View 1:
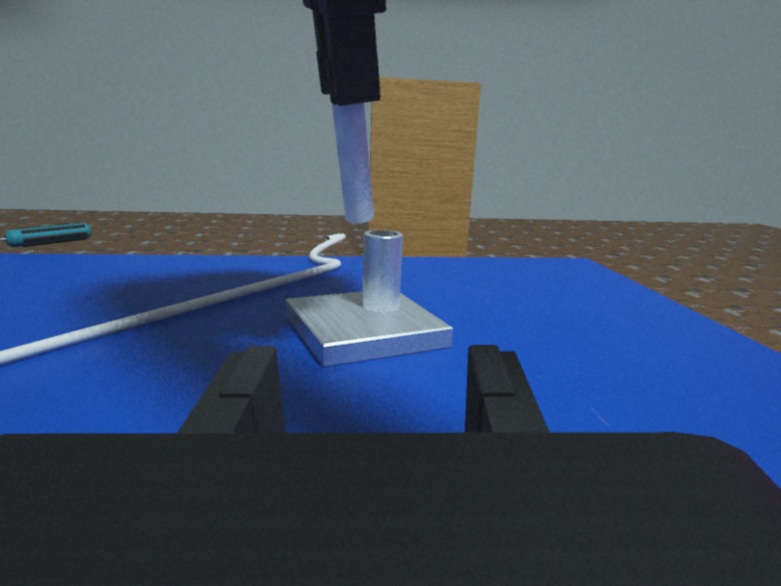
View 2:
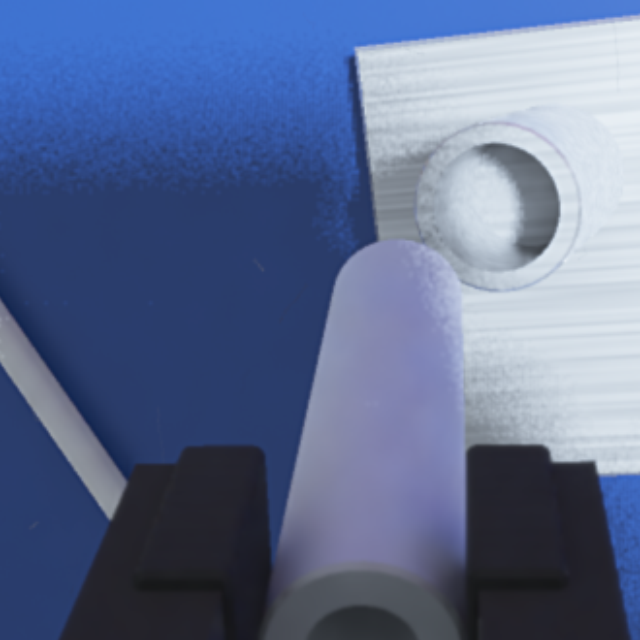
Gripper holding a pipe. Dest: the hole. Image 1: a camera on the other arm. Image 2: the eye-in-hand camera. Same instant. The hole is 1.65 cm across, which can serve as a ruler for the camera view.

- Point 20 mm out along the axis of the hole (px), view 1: (384, 197)
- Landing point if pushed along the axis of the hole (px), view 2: (413, 290)
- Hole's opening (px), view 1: (383, 233)
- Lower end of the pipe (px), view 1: (359, 216)
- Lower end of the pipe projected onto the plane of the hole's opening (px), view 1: (359, 230)
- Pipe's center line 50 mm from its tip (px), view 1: (350, 127)
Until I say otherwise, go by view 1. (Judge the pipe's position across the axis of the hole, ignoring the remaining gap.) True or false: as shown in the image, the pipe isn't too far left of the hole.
False
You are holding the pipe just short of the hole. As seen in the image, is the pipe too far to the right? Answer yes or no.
No
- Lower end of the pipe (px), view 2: (397, 300)
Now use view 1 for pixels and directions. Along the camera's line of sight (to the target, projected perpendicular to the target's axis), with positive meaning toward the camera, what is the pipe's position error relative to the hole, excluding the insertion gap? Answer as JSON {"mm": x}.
{"mm": -7}
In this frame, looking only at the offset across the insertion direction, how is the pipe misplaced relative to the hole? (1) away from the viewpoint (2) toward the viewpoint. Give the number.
1
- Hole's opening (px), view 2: (496, 208)
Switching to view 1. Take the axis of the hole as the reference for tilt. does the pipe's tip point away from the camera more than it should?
yes
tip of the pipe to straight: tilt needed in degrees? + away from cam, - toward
-16°
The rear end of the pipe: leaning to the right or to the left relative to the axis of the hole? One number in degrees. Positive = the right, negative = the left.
-6
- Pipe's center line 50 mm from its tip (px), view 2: (378, 493)
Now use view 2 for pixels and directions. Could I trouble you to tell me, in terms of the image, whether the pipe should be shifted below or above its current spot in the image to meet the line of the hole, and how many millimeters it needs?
Above, 11 mm
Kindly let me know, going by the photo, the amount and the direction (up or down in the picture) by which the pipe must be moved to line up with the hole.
Up, 11 mm
